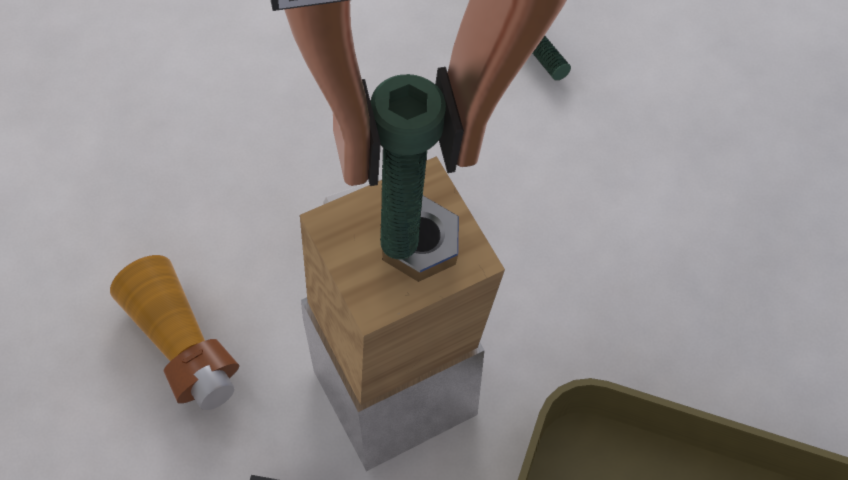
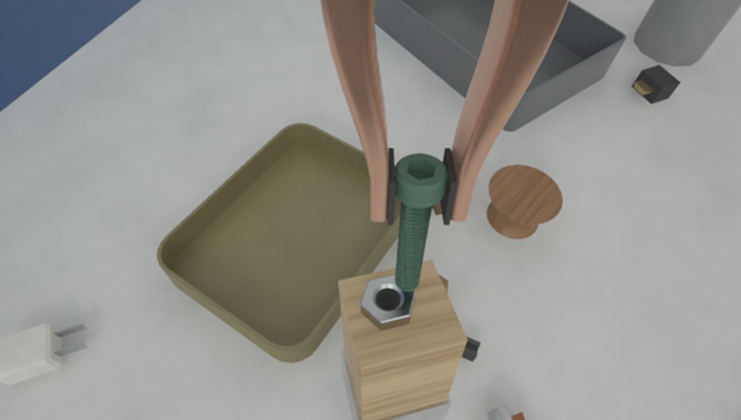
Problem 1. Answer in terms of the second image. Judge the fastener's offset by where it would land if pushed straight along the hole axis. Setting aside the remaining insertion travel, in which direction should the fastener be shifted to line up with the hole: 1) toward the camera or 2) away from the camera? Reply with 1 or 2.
1
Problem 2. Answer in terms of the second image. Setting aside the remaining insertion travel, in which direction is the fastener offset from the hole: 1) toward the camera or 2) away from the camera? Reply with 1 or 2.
2
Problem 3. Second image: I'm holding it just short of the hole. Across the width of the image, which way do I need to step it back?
To the left.
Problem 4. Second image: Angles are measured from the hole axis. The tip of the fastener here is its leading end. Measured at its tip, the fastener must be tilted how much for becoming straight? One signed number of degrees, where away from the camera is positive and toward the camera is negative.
-3°
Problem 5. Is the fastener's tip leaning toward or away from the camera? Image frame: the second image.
It's leaning away from the camera.
